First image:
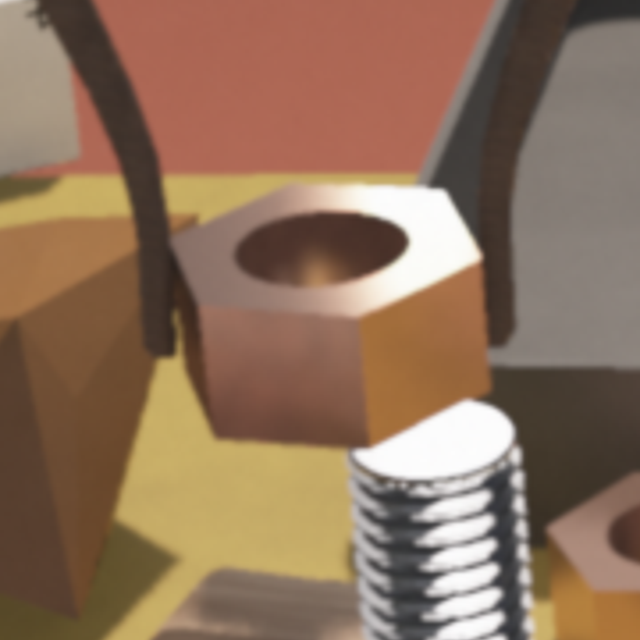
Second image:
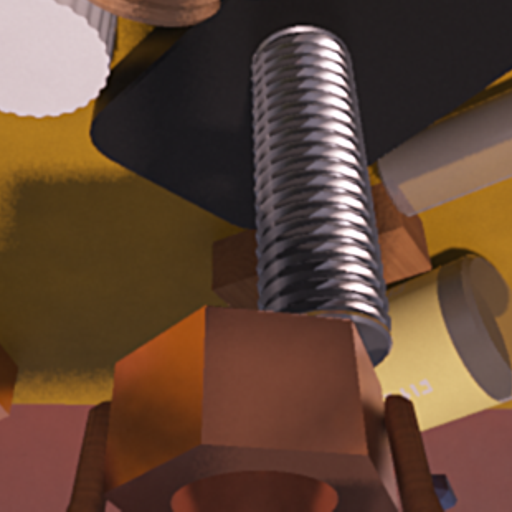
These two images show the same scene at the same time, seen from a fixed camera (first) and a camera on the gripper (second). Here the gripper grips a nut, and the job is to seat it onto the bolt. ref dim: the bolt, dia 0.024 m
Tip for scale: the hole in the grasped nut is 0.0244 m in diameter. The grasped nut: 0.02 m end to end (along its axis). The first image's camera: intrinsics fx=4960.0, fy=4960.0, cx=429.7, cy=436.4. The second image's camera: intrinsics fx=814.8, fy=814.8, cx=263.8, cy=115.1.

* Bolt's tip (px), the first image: (431, 438)
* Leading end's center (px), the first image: (335, 381)
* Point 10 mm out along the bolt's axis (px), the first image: (425, 373)
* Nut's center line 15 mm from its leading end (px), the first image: (326, 283)
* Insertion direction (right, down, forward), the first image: [0.08, 0.88, 0.46]
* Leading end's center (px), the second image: (252, 373)
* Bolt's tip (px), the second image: (327, 351)
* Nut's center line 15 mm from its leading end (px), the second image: (254, 465)
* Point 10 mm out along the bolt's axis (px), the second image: (331, 407)
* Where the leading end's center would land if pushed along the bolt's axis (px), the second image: (251, 337)
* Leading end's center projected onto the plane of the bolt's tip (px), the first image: (339, 422)

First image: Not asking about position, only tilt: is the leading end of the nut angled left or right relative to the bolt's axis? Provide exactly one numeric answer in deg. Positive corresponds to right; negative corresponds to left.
0

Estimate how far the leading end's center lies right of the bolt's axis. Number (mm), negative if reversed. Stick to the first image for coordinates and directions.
-12.3

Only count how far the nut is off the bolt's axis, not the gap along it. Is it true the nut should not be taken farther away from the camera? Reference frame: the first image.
Yes

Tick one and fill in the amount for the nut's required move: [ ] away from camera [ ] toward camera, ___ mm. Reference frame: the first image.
Toward camera, 7.0 mm
